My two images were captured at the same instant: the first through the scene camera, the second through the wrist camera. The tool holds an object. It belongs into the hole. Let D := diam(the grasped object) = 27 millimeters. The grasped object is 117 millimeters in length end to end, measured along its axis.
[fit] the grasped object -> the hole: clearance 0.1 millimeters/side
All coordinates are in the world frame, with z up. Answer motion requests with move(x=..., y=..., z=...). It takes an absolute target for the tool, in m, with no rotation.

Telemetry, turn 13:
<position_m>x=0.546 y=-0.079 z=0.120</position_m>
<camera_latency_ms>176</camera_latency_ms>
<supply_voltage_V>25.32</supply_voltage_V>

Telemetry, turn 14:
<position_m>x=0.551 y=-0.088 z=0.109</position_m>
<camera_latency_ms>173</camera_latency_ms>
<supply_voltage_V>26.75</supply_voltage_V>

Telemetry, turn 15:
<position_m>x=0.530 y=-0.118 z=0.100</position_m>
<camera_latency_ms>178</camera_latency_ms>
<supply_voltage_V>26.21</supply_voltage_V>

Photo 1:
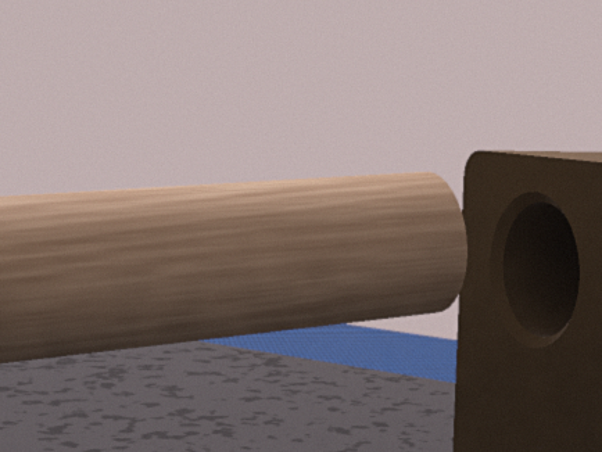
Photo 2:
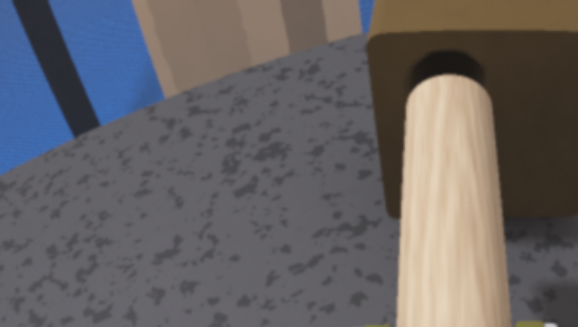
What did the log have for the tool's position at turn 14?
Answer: x=0.551 y=-0.088 z=0.109
